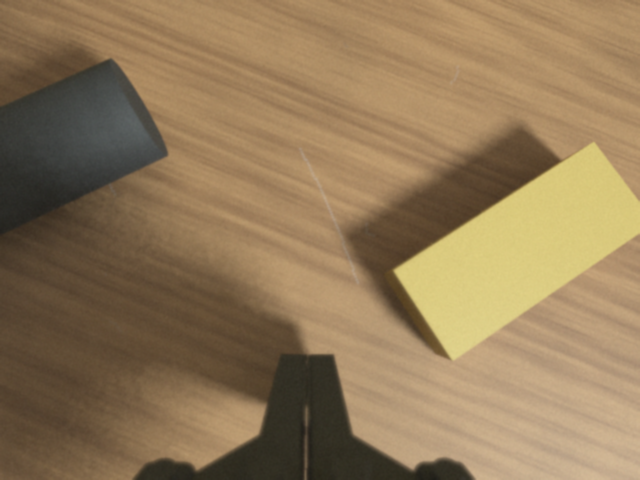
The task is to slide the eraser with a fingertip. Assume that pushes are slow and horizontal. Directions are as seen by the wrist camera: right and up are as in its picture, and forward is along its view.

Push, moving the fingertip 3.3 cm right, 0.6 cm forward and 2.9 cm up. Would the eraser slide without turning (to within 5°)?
No.

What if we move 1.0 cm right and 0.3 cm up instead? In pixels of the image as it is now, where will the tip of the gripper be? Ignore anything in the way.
[347, 372]
